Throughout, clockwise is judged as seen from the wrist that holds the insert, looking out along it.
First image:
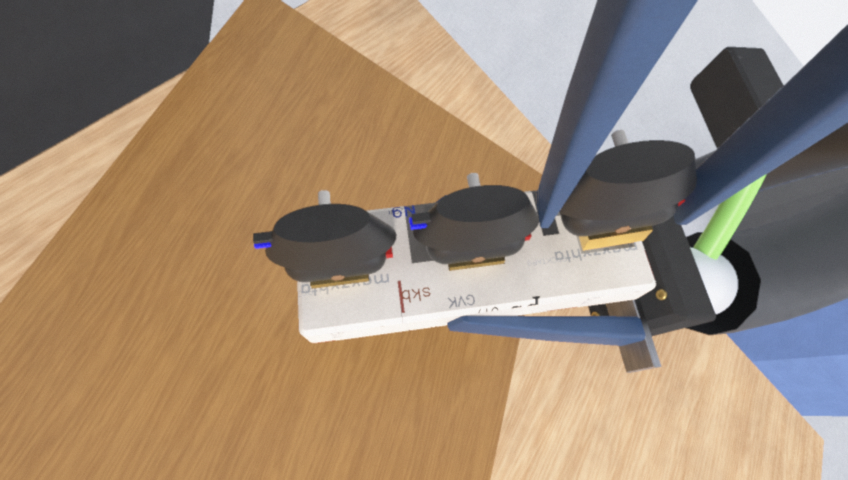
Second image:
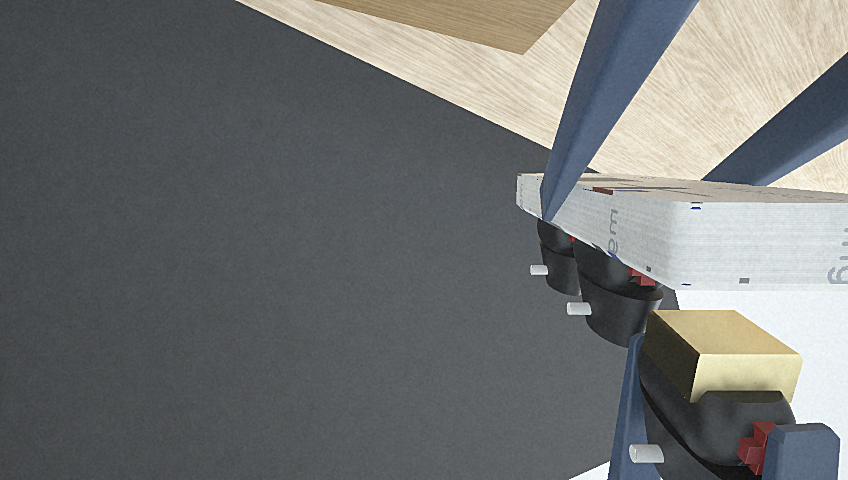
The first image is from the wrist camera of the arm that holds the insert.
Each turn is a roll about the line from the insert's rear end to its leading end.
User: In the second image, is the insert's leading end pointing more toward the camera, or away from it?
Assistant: toward

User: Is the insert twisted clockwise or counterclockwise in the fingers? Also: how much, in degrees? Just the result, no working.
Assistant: counterclockwise, 6 degrees

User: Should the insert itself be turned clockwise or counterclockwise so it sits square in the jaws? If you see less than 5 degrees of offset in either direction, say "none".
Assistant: clockwise
